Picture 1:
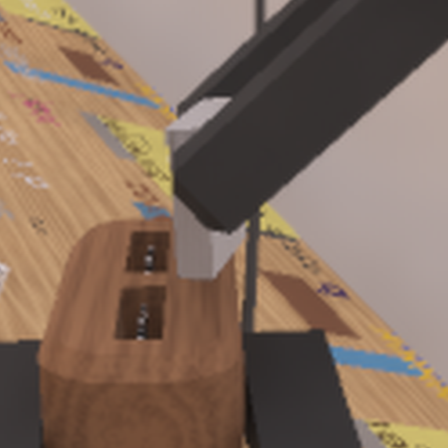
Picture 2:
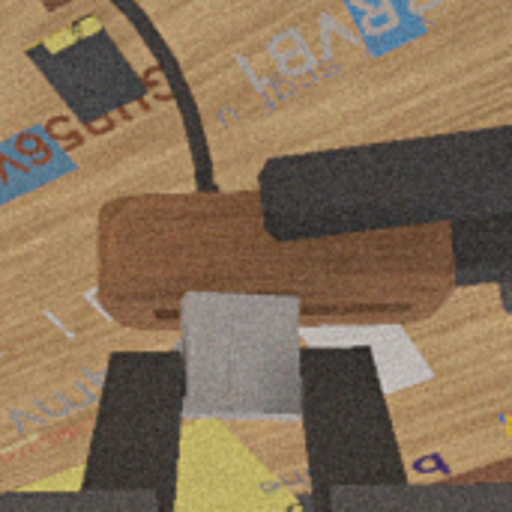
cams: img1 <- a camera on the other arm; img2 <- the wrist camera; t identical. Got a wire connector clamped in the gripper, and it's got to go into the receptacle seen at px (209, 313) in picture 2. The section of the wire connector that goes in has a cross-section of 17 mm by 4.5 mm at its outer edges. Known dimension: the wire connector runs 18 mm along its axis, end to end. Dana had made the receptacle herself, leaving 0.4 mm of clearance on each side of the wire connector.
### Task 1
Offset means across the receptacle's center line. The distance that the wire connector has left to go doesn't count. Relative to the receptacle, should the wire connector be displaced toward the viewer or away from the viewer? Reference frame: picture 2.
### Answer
Away from the viewer
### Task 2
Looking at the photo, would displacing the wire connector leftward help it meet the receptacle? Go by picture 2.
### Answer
Yes
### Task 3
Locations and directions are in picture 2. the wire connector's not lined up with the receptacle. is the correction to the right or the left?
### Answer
to the left
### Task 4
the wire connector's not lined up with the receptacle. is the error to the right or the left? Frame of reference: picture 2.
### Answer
to the right
